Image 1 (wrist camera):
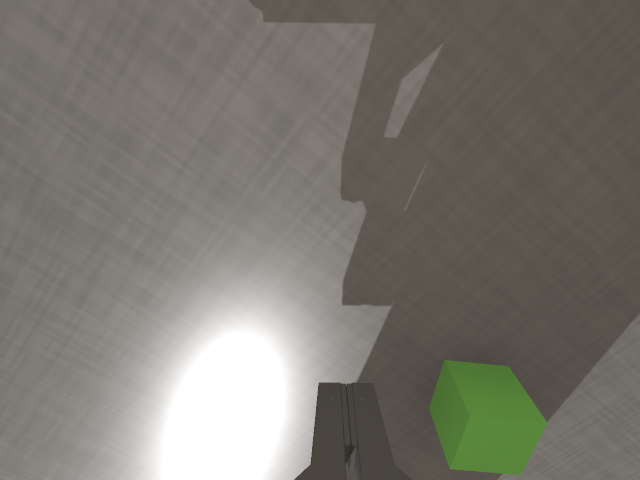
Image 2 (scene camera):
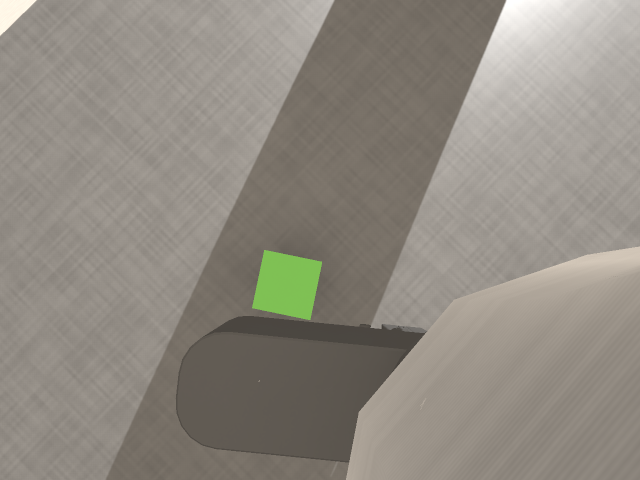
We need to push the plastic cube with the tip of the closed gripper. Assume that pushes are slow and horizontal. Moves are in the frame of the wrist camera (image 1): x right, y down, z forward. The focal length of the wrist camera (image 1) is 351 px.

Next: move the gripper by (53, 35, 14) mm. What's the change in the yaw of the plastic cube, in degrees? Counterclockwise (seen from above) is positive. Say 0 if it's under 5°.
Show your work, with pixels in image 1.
The push goes from (345, 395) to (474, 465).
In image 1, it goes mostly right.
The center of mass is at (480, 414). Projected to the push's height, it's at (491, 436).
The push's line passes below the center of mass.
Pushing right, below the center of mass, turns it counterclockwise.
Answer: 47
